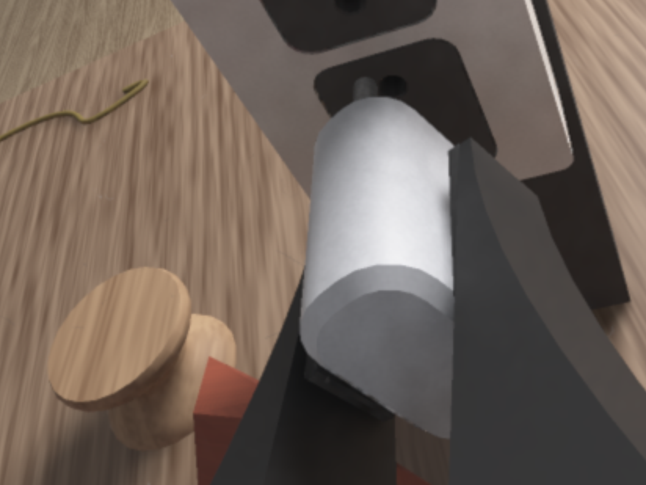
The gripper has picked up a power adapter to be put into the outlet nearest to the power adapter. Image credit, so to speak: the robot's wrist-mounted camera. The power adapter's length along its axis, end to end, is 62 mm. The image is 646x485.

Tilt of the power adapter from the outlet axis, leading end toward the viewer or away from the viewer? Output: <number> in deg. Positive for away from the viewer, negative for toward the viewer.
13.2
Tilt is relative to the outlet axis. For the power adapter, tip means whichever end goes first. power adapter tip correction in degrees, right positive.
3.1
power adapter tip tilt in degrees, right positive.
-3.1
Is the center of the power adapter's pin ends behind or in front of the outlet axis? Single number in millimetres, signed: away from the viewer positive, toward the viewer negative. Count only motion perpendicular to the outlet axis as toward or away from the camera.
-5.5
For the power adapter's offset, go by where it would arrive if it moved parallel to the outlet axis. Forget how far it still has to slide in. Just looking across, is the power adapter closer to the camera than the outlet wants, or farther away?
closer
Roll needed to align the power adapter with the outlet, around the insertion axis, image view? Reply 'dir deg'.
cw 22.5
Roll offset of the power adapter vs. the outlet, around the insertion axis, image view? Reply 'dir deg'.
ccw 22.5
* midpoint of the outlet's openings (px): (409, 120)
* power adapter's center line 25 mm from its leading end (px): (407, 192)
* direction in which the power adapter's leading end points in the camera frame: [-0.08, -0.51, 0.86]
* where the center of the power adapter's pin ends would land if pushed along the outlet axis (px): (399, 100)
